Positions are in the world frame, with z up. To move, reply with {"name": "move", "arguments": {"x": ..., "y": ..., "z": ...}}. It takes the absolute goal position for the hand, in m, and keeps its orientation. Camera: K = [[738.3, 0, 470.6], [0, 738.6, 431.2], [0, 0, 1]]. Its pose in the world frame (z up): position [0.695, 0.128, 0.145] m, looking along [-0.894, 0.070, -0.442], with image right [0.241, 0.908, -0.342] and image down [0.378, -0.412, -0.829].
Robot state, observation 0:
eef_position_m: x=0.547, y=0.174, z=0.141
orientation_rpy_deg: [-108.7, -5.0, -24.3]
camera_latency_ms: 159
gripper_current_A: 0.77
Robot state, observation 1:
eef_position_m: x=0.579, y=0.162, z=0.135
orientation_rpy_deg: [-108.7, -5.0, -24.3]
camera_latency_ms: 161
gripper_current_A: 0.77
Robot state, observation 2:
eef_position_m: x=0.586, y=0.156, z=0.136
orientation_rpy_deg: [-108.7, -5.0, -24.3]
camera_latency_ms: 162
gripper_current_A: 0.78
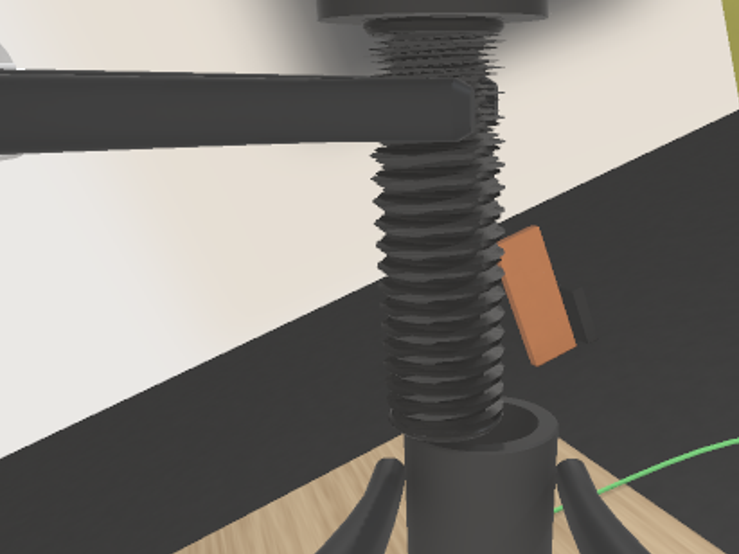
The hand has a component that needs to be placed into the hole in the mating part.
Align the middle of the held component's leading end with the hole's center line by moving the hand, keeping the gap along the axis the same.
{"name": "move", "arguments": {"x": 0.582, "y": 0.163, "z": 0.133}}

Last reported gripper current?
0.78 A
